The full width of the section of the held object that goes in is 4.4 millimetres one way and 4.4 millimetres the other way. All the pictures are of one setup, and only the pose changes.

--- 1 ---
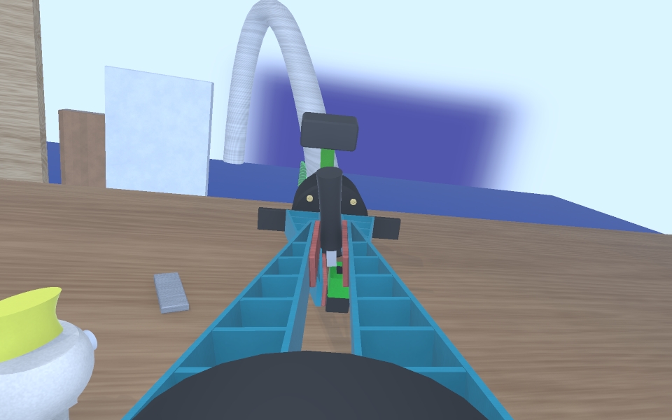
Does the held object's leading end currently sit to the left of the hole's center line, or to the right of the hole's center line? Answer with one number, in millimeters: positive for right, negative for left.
-5
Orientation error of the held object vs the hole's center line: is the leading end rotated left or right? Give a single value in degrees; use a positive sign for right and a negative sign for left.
7
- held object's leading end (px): [331, 263]
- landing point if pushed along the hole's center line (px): [331, 266]
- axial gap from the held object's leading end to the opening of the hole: 2 mm

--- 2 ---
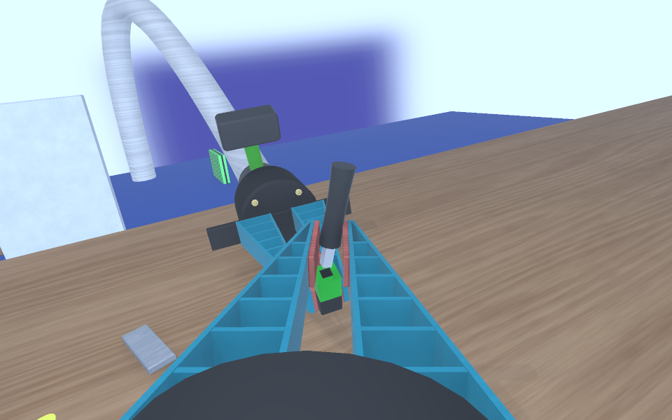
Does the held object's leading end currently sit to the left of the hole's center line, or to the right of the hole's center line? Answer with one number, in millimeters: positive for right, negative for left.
0
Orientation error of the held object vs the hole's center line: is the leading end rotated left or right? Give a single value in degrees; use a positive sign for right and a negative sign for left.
-13
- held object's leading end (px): [325, 265]
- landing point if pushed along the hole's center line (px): [326, 272]
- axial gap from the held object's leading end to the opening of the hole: 5 mm

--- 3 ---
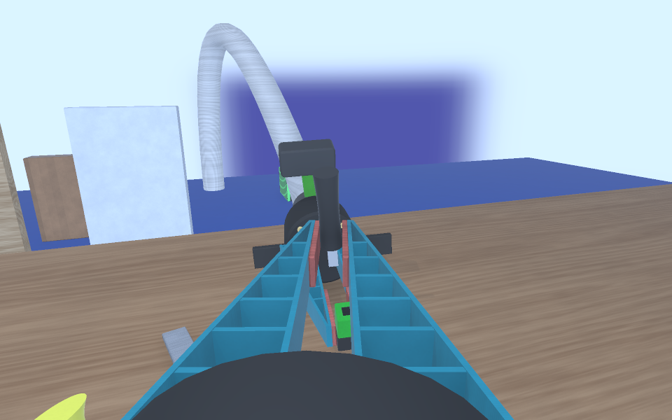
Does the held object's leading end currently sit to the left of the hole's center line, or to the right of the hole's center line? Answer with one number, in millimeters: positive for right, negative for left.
-6
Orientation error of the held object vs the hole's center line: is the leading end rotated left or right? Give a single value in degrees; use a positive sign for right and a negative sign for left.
3
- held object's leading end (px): [333, 263]
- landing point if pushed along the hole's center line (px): [334, 298]
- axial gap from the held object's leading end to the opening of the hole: 24 mm

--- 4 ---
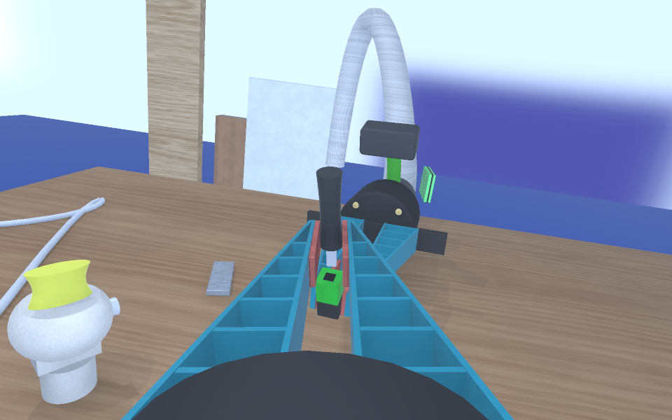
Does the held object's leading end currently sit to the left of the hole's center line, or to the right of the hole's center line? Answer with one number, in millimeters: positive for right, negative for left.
1
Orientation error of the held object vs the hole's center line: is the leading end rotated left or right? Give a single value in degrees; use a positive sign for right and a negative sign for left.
0
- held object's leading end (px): [331, 263]
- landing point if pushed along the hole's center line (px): [332, 277]
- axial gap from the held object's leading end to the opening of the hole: 9 mm

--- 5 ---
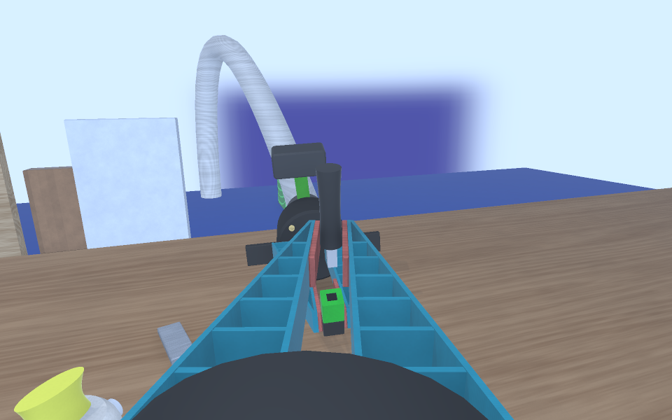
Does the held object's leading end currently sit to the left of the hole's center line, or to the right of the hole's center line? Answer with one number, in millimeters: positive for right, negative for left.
1
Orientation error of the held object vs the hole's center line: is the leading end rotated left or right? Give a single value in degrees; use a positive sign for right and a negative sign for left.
0
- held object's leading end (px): [332, 264]
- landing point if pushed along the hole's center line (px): [333, 305]
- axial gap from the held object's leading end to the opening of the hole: 27 mm

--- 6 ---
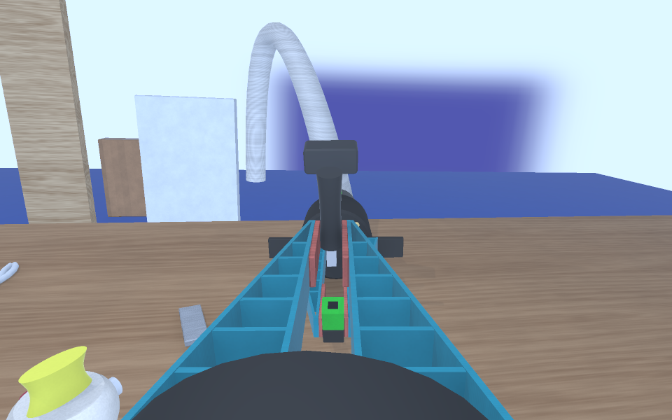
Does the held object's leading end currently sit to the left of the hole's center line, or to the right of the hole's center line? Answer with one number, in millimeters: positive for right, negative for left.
0
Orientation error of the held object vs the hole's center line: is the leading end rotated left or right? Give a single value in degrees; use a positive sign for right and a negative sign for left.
0
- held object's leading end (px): [331, 263]
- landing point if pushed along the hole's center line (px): [332, 305]
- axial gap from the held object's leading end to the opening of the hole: 29 mm

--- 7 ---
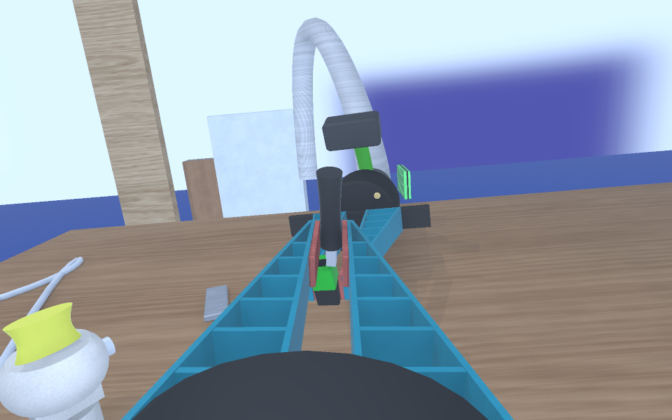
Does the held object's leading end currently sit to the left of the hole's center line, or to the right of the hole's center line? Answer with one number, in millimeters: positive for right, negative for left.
5
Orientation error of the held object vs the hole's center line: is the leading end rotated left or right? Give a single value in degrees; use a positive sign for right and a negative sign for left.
-9
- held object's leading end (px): [331, 263]
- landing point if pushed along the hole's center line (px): [331, 264]
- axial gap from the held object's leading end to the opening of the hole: 1 mm

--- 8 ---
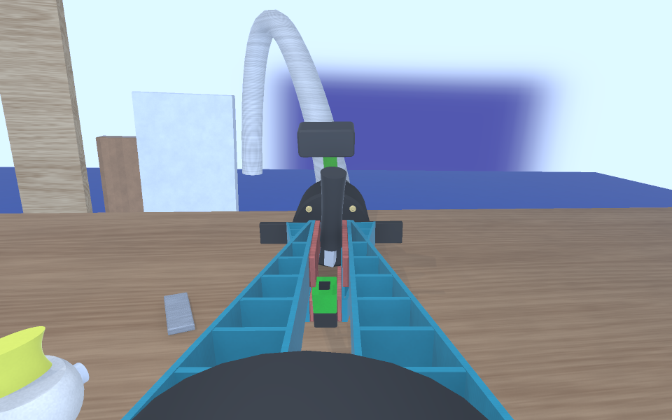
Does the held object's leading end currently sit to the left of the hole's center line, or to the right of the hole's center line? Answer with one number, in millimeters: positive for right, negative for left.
3
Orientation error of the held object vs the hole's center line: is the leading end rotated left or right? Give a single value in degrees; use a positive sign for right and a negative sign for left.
-3
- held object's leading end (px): [330, 263]
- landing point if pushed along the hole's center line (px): [330, 275]
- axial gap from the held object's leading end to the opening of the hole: 8 mm
